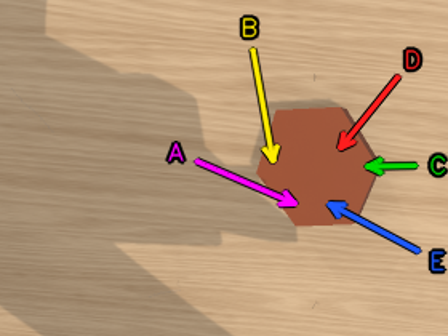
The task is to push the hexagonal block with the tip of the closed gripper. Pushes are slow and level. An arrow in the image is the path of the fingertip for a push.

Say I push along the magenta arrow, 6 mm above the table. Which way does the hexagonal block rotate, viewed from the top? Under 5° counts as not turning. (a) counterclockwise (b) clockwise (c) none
a

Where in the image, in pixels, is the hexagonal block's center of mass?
(320, 169)

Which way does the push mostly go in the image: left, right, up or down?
right

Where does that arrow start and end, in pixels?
From (197, 161) to (294, 203)
